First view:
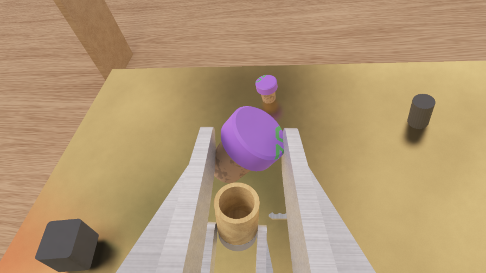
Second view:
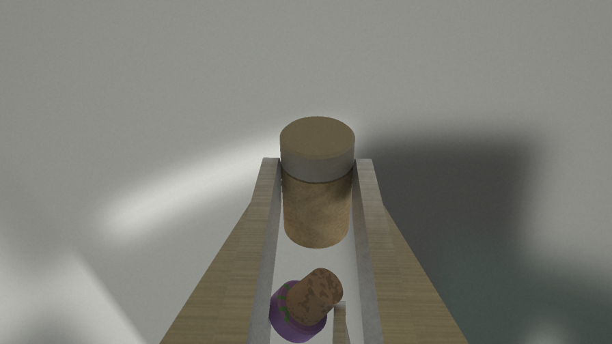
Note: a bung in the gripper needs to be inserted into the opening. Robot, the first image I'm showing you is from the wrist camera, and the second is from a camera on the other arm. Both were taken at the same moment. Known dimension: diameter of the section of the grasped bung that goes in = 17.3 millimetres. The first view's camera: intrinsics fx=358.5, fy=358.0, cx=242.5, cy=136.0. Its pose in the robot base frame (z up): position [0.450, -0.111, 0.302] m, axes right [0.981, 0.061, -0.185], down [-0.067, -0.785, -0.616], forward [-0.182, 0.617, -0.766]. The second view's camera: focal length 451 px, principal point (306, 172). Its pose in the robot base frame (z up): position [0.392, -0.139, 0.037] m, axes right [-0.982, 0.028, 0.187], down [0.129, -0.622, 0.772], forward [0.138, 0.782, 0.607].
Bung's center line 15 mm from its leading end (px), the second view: (306, 302)
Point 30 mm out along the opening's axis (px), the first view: (235, 169)
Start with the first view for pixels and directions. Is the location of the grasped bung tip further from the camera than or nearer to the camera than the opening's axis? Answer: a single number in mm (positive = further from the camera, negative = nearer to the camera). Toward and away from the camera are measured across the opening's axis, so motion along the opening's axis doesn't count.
0
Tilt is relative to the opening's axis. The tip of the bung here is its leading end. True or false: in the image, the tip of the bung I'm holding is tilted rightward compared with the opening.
False
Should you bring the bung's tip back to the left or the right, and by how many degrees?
The right, 32°
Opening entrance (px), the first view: (236, 202)
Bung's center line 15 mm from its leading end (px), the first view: (243, 148)
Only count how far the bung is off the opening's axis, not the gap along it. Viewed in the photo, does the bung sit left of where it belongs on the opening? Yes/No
Yes
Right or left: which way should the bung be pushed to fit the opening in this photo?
It should be pushed to the right.
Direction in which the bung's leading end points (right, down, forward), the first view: [-0.52, 0.54, 0.66]
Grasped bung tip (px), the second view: (326, 285)
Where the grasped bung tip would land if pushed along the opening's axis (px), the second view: (328, 226)
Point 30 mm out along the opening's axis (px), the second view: (315, 279)
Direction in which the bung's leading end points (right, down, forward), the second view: [0.52, -0.63, -0.58]
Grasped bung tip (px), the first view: (224, 166)
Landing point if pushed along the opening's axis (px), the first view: (227, 202)
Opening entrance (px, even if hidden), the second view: (316, 224)
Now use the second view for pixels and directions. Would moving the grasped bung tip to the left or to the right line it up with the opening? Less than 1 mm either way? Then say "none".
Left
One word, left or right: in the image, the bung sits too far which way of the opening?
right
